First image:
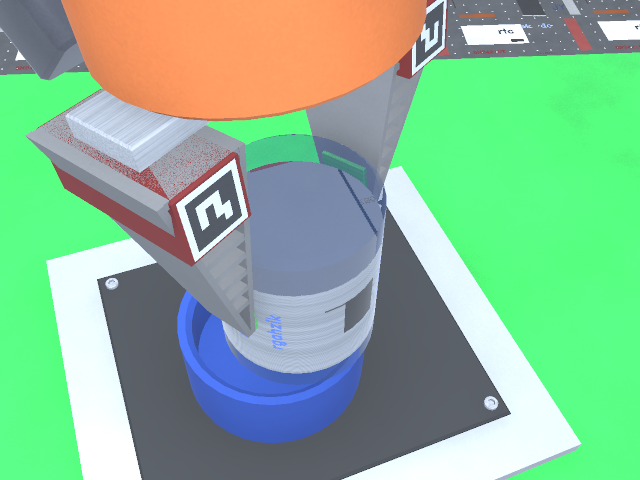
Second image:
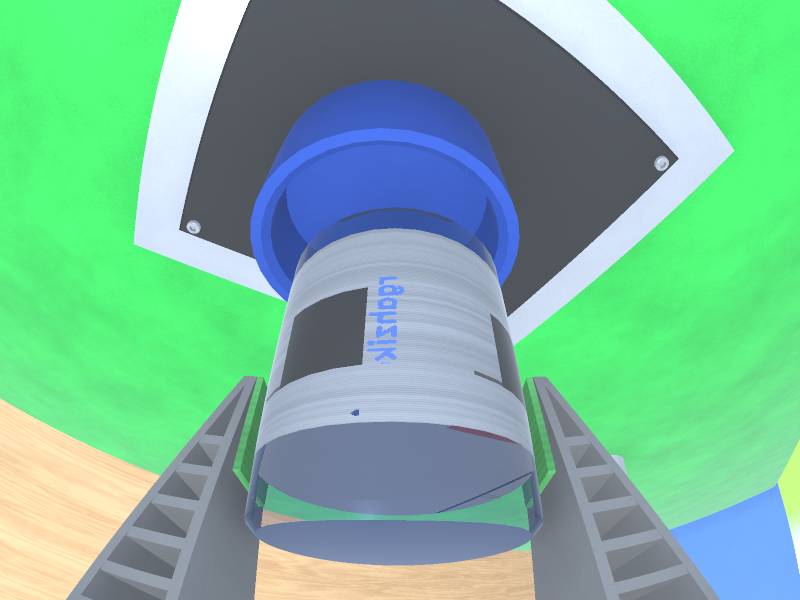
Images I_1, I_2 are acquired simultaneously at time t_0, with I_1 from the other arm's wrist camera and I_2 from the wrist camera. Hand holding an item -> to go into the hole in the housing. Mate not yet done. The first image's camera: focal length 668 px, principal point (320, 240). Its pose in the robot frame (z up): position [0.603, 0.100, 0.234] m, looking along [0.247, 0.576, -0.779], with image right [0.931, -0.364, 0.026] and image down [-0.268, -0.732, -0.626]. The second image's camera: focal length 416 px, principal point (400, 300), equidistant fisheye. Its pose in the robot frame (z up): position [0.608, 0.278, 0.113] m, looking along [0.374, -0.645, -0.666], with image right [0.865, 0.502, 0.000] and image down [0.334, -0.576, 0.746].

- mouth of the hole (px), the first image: (273, 316)
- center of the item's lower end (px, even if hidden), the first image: (298, 320)
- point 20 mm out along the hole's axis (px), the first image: (271, 282)
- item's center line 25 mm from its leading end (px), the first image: (296, 275)
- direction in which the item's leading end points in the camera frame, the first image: [0.00, 0.64, 0.77]
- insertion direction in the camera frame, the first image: [-0.03, 0.63, 0.78]
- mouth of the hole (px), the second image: (383, 253)
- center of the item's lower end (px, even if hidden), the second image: (396, 286)
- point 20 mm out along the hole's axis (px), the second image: (381, 318)
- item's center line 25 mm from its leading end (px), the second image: (395, 370)
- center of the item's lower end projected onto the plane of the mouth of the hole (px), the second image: (396, 279)
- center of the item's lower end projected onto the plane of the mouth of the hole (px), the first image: (298, 324)
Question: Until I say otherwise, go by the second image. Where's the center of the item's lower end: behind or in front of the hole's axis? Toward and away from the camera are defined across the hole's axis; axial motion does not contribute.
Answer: behind
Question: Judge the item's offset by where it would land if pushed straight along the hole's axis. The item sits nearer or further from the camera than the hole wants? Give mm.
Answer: Further, 8.6 mm.
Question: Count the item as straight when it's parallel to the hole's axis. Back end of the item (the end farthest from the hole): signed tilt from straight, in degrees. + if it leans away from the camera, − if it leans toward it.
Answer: -2°
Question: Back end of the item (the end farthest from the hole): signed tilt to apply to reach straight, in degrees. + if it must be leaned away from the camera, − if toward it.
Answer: 2°
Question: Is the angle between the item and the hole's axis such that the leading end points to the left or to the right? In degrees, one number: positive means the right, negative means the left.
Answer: 0
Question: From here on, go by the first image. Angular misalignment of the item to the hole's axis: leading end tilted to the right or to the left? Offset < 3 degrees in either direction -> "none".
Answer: none
